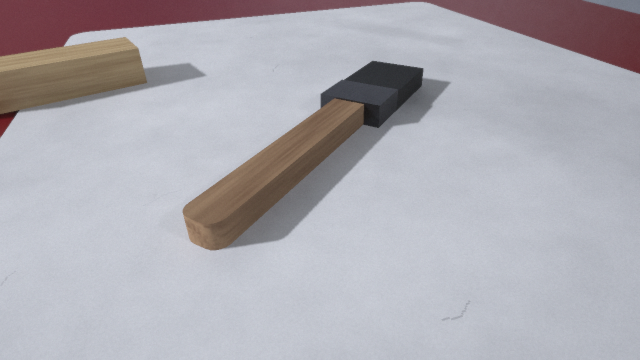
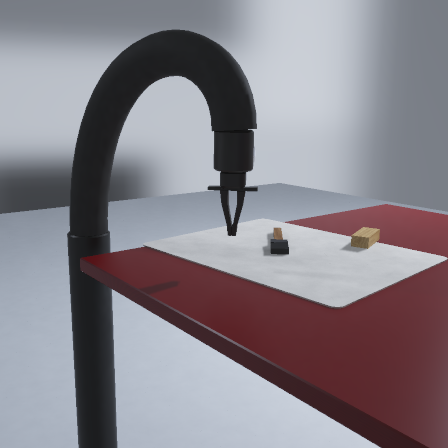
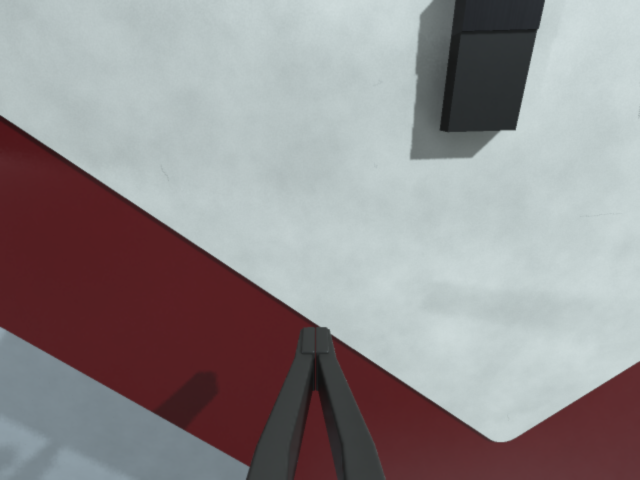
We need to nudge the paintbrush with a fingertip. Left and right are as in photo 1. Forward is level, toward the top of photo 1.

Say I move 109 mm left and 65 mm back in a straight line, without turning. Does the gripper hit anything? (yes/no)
no
